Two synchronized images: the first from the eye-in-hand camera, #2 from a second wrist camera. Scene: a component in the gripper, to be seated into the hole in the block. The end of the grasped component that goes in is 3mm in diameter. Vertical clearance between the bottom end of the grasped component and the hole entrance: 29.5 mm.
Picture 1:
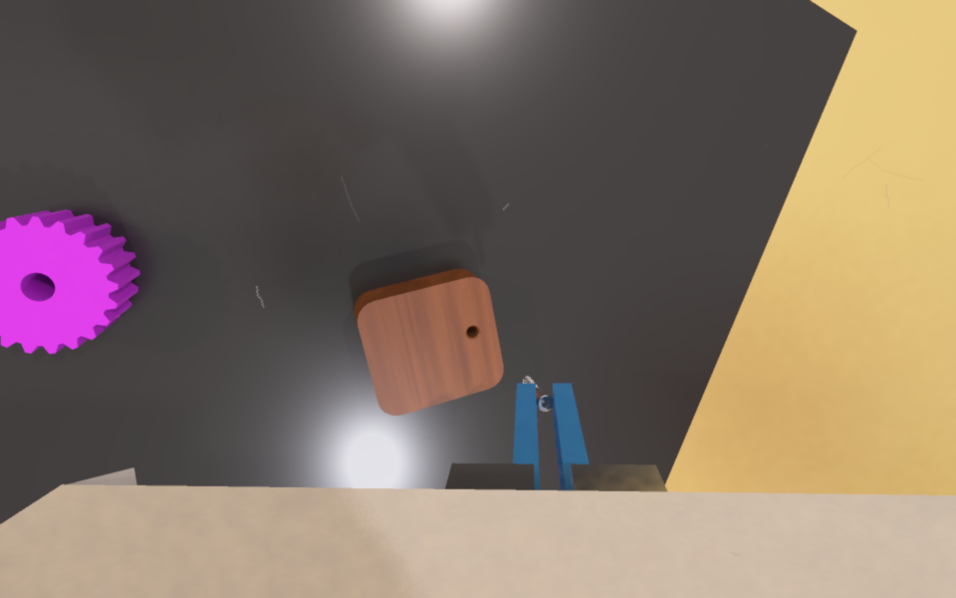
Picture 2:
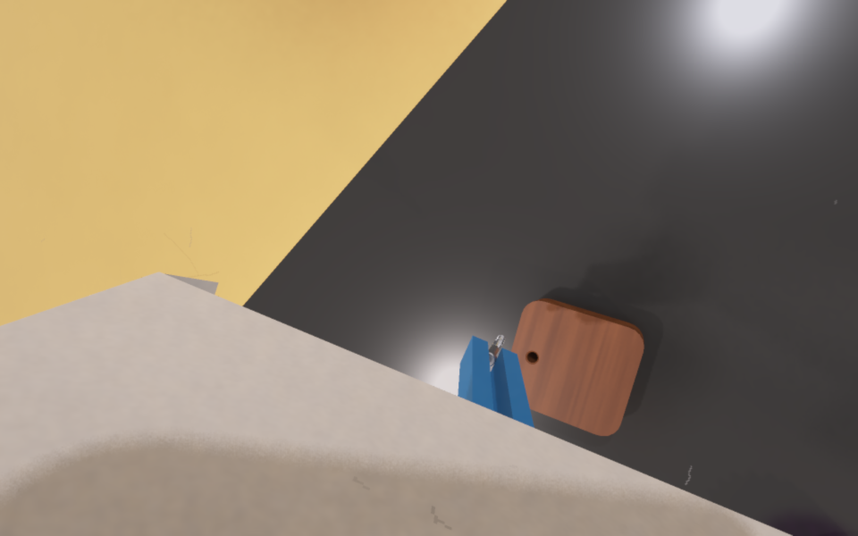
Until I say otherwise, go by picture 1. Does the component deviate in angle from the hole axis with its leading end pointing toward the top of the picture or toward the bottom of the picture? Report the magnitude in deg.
6 degrees down
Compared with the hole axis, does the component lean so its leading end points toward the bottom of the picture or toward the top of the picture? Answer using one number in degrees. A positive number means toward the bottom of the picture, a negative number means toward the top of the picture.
6
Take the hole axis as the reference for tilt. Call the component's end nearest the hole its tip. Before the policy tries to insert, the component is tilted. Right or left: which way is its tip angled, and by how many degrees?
Right, 7 degrees
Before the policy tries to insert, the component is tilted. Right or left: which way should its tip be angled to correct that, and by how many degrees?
Left, 7 degrees
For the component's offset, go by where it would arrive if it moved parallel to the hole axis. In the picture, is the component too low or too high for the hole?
It's too low in the picture.
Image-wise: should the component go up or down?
Up
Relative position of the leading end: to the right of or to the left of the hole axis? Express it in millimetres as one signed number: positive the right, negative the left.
9.5
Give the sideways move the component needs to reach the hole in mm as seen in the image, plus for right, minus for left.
-9.5 mm
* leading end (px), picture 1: [526, 380]
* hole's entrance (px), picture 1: [473, 332]
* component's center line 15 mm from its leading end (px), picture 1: [539, 395]
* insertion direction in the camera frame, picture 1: [-0.28, -0.23, 0.93]
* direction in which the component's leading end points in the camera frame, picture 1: [-0.15, -0.14, 0.98]
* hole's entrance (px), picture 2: [532, 357]
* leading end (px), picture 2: [501, 338]
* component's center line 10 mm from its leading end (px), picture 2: [495, 347]
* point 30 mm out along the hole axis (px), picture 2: [515, 372]
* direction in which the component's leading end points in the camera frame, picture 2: [0.31, -0.15, 0.94]
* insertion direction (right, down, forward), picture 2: [0.38, 0.00, 0.93]
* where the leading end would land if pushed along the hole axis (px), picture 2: [519, 329]
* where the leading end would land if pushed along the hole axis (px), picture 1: [498, 350]
